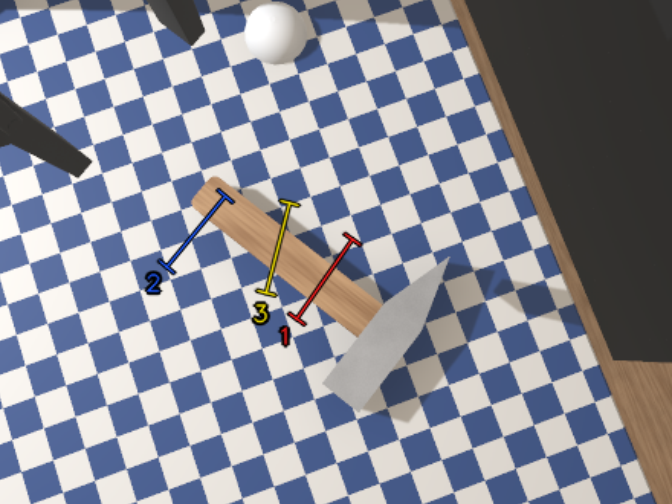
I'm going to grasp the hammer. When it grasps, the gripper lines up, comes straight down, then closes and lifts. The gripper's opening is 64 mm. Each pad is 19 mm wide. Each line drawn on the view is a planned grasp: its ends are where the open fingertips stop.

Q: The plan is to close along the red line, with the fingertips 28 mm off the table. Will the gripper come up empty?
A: Yes.
